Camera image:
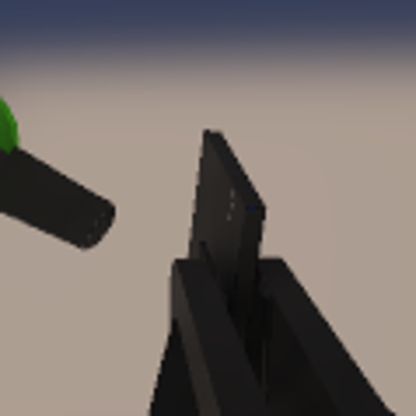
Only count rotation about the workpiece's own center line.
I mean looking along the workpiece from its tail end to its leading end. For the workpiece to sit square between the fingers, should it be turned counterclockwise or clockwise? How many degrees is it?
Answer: counterclockwise, 6 degrees
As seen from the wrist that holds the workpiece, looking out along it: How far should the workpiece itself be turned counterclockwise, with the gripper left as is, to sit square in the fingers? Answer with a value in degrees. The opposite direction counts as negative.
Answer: 6
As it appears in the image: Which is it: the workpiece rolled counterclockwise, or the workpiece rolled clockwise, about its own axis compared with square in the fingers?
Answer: clockwise
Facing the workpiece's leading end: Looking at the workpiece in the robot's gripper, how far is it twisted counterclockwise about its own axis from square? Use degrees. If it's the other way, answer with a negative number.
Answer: 6
